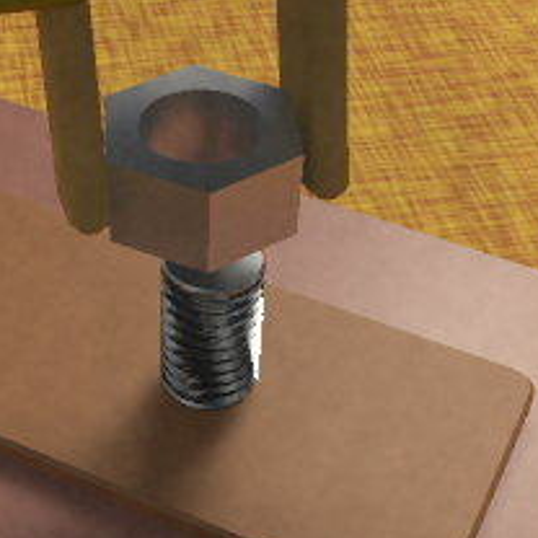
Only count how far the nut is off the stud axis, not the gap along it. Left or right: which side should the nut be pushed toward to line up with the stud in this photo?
right
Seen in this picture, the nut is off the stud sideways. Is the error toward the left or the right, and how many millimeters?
Toward the left, 2 mm
